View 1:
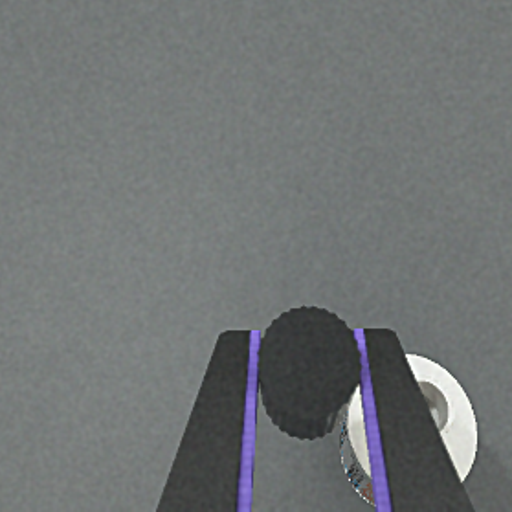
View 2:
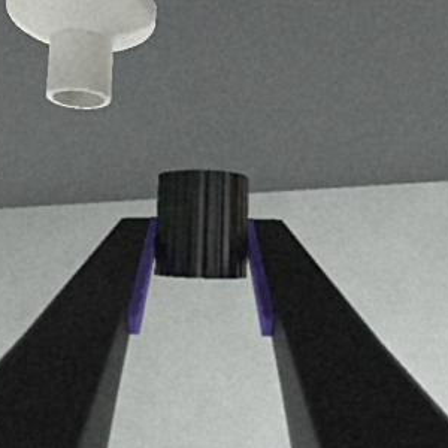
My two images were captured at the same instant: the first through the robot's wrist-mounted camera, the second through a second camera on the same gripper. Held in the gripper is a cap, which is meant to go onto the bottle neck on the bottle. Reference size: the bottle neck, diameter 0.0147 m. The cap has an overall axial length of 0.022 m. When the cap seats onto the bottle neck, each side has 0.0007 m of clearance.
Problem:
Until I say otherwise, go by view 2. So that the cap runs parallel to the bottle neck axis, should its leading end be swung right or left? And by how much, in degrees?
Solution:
1° left

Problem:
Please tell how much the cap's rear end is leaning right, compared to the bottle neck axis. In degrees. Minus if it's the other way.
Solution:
-1

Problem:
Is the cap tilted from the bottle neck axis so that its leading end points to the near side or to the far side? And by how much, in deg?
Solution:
1° to the near side
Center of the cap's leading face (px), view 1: (306, 386)
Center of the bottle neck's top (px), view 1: (424, 407)
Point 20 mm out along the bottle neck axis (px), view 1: (438, 389)
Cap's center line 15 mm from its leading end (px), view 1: (308, 369)
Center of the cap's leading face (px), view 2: (203, 177)
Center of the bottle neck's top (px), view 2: (78, 99)
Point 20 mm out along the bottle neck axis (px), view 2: (74, 184)
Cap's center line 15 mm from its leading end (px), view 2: (201, 243)
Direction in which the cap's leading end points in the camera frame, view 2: [0.03, -0.99, 0.15]
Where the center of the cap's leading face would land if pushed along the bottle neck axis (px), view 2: (204, 102)
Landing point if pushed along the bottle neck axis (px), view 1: (305, 403)
